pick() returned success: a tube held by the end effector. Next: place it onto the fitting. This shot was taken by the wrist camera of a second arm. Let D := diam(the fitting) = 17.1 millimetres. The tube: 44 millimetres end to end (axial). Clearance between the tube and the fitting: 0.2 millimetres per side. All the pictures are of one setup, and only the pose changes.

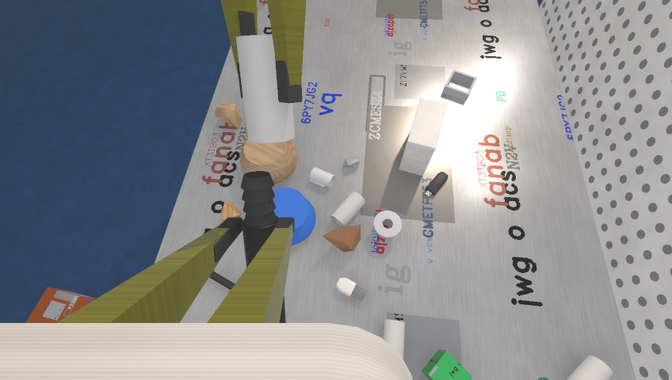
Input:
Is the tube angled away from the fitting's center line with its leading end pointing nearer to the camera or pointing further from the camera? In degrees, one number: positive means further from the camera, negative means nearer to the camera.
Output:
3.0
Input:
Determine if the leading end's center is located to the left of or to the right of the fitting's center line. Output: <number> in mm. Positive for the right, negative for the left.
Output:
8.6
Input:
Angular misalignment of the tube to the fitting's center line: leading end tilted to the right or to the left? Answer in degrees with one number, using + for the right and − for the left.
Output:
1.3
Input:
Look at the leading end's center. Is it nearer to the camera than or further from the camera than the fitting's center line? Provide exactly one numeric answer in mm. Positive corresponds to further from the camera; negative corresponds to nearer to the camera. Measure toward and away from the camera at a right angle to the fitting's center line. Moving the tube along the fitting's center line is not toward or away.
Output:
-3.0
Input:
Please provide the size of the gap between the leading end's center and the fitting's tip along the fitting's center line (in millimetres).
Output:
18.7

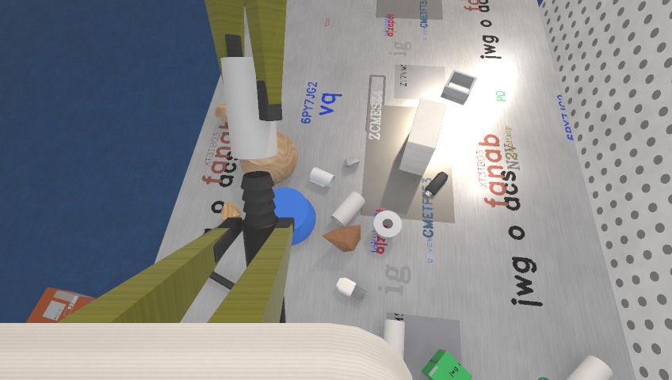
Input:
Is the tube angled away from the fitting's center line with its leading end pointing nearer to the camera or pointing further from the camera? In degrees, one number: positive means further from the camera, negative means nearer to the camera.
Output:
0.0
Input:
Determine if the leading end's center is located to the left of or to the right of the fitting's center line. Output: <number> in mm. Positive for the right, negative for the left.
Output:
0.0
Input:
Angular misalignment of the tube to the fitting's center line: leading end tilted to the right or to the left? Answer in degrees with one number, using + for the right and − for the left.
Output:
0.0
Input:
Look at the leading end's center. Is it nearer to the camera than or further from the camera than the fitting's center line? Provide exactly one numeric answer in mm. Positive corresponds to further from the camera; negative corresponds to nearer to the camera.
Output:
0.0
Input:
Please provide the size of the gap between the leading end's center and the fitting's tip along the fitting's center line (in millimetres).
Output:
10.2

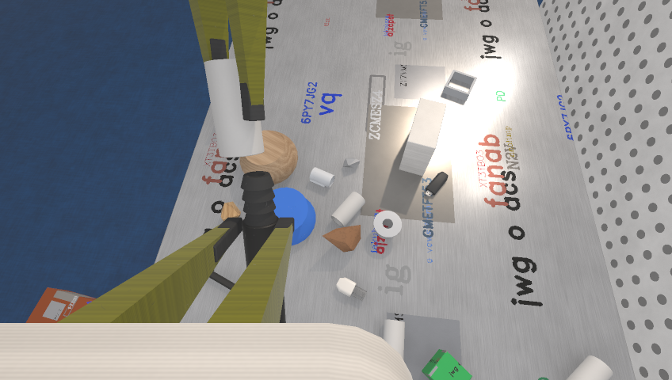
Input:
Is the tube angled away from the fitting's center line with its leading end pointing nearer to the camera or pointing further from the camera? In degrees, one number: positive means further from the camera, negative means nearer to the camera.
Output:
-3.5
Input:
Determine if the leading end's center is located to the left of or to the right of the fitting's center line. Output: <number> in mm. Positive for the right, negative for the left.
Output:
-6.2
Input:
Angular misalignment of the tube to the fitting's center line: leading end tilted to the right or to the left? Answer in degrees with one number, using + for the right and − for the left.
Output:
2.6
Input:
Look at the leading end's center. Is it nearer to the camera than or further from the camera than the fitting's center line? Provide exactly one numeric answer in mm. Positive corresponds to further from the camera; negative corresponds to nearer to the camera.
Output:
8.2
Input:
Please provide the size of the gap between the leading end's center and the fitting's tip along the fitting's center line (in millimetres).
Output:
9.5

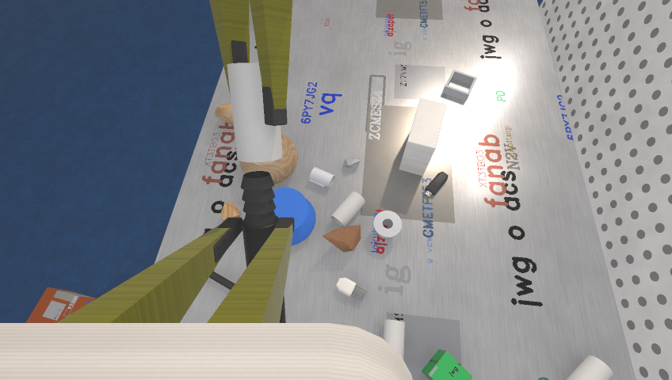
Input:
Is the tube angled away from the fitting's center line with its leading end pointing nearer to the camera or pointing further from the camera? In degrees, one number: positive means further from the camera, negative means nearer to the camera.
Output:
-1.0
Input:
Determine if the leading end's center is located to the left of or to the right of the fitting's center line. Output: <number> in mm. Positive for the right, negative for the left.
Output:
2.5
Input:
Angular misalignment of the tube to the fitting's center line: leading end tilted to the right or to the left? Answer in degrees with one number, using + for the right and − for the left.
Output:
0.3
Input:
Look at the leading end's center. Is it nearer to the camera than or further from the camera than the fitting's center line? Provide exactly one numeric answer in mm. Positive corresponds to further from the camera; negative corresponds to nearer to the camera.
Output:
2.0
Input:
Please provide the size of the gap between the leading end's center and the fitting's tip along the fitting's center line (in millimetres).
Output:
7.9

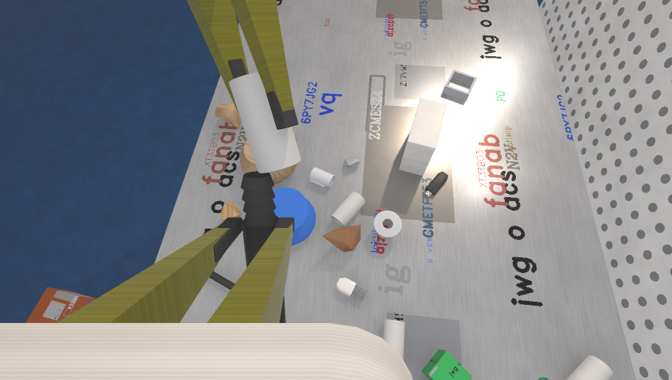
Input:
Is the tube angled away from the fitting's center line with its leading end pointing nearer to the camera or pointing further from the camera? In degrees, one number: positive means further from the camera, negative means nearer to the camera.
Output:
-6.4
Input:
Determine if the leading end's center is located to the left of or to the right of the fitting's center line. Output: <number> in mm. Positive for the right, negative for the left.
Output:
12.0
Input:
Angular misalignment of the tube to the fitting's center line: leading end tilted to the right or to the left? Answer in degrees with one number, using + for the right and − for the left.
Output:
13.2
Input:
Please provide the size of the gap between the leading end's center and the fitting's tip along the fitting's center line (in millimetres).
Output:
4.0

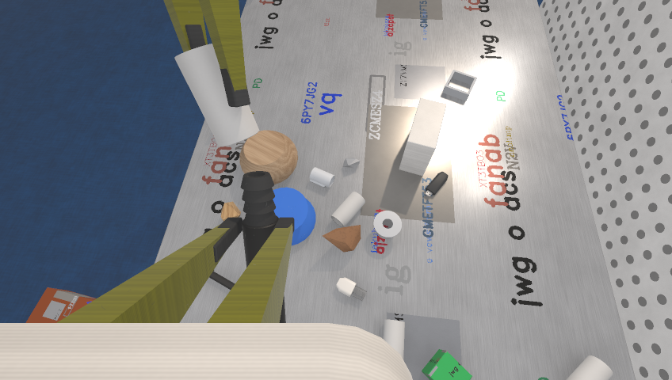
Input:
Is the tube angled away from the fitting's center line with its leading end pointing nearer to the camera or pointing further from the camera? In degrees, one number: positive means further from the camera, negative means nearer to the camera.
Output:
0.9
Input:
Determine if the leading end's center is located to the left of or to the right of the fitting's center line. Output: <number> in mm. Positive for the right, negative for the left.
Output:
-6.9
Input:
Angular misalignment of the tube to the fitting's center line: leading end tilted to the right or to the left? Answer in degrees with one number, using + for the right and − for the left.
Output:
18.9
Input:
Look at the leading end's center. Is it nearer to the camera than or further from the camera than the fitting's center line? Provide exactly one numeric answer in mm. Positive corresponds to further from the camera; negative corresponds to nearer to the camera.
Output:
13.0
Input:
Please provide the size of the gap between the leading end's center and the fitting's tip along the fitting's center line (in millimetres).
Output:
16.8

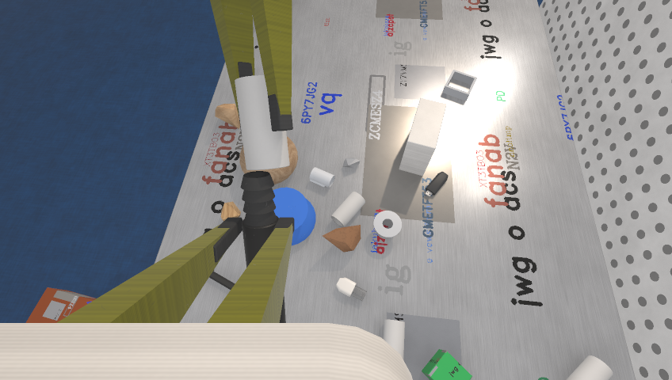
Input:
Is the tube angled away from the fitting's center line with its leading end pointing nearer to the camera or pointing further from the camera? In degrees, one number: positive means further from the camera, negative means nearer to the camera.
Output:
-9.9
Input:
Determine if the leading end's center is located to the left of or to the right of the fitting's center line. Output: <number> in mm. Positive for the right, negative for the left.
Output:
6.2
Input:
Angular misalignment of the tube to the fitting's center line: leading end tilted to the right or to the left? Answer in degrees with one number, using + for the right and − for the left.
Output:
2.4
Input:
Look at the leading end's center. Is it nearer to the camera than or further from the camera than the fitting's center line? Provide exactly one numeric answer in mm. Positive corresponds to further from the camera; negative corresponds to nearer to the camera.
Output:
4.4
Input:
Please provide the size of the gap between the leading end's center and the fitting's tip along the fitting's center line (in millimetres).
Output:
2.1
